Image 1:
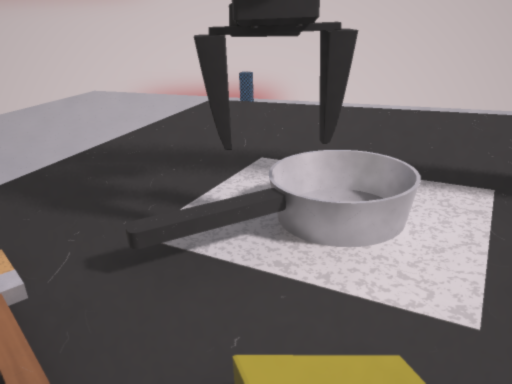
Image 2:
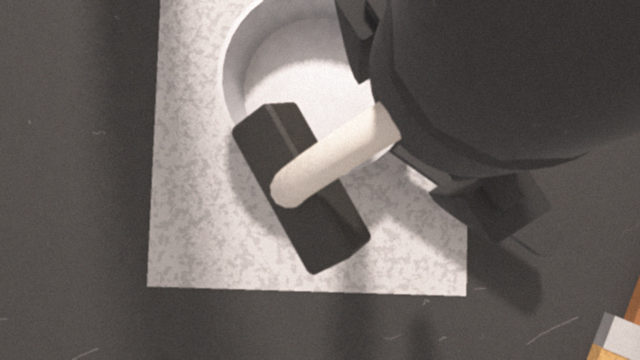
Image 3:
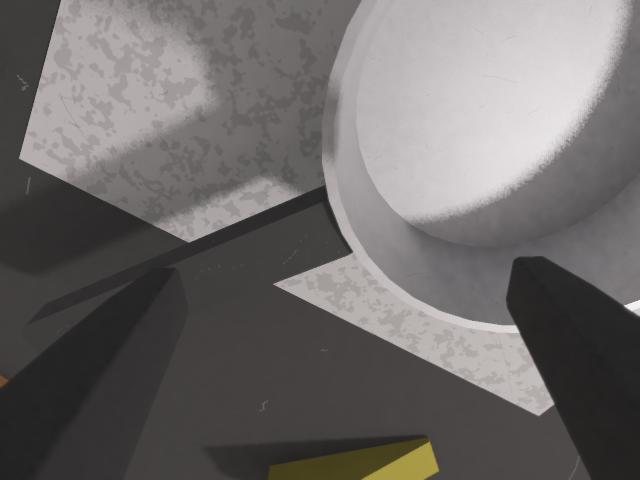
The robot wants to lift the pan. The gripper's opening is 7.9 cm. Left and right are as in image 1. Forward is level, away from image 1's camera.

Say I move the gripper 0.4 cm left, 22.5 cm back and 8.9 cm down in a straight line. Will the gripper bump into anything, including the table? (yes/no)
yes
